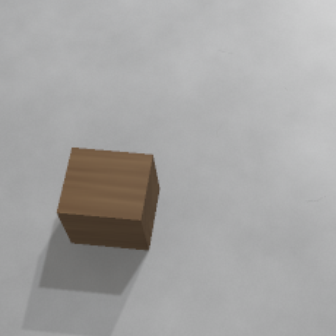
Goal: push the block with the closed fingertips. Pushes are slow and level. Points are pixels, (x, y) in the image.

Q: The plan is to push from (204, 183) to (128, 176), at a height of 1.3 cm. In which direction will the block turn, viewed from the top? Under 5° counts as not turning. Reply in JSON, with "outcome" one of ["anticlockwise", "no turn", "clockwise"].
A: {"outcome": "anticlockwise"}

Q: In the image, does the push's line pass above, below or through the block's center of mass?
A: Above it
